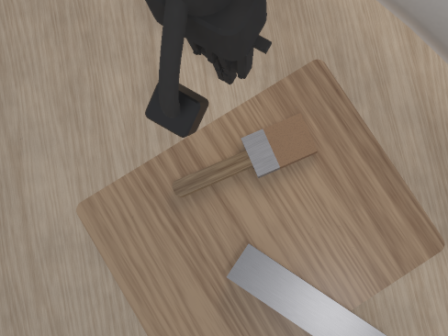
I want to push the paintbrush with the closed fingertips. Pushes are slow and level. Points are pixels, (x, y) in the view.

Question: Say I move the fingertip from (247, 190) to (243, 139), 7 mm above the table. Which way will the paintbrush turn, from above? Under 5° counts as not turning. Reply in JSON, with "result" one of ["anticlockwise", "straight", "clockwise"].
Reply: {"result": "clockwise"}
